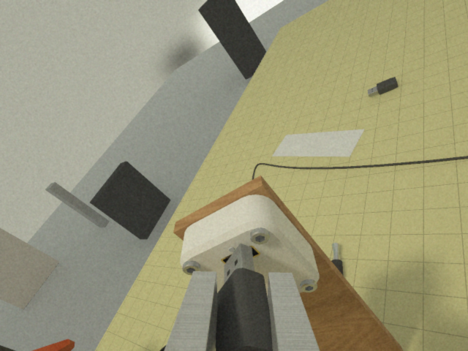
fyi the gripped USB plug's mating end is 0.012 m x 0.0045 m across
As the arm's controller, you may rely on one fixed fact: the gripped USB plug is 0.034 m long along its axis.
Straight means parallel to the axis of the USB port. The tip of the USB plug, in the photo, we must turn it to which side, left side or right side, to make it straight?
right
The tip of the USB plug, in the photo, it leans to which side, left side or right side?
left
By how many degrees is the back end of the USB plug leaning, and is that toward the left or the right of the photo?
2°, toward the right.
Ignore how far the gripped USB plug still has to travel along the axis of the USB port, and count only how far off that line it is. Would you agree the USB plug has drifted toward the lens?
Yes
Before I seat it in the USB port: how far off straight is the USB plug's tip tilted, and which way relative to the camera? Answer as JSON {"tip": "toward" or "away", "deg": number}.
{"tip": "away", "deg": 6}
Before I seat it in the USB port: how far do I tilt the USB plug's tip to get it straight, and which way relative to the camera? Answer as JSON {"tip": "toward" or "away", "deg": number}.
{"tip": "toward", "deg": 6}
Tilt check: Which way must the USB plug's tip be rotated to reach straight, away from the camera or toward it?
The tip must be rotated 6° toward the camera.
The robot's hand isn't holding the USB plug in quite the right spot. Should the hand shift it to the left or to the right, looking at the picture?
It should shift it to the right.
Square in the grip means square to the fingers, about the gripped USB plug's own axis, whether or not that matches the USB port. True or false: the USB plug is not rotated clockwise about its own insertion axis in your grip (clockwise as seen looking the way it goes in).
False
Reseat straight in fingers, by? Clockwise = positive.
-28°
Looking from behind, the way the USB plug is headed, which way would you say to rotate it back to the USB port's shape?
Clockwise.
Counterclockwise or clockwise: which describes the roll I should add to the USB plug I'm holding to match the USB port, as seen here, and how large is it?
Clockwise, 27°.
